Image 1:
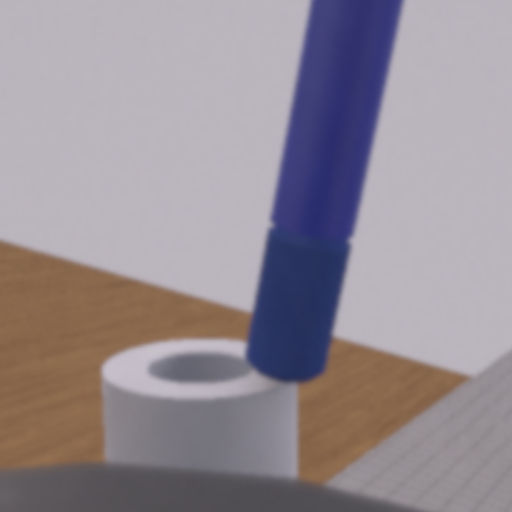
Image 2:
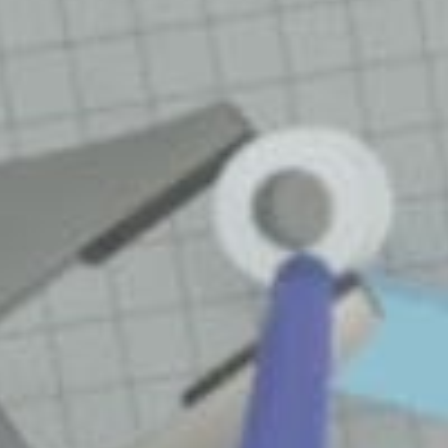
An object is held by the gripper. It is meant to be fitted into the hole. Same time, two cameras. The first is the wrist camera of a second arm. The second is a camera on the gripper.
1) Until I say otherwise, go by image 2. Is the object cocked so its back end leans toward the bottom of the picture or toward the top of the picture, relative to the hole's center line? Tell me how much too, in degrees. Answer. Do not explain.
down, 10°

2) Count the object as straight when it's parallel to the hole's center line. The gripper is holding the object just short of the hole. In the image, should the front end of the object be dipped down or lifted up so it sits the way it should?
down

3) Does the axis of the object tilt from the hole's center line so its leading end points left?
yes

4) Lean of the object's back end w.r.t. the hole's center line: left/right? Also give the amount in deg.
right, 3°

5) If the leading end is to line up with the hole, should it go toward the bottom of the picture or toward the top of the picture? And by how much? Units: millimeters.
up, 8.9 mm

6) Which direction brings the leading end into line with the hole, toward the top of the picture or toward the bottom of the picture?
up

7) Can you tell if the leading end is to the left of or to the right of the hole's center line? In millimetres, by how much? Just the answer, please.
right, 1.6 mm

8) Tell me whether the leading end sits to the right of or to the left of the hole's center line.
right

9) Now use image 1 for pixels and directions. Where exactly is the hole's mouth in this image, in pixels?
(200, 366)

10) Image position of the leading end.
(283, 371)

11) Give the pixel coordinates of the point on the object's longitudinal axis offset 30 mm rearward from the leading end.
(345, 56)

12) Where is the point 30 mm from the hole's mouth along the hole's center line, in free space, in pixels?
(195, 58)

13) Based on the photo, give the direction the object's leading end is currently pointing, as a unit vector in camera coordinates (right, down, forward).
[-0.18, 0.94, 0.31]

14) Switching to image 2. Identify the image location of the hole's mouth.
(291, 209)

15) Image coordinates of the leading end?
(303, 280)

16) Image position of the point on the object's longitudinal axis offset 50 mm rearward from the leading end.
(288, 399)

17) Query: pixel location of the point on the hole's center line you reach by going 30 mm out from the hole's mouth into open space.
(266, 215)

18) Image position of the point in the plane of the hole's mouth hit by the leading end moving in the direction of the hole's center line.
(304, 280)

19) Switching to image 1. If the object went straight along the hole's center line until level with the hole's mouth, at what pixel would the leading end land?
(283, 378)
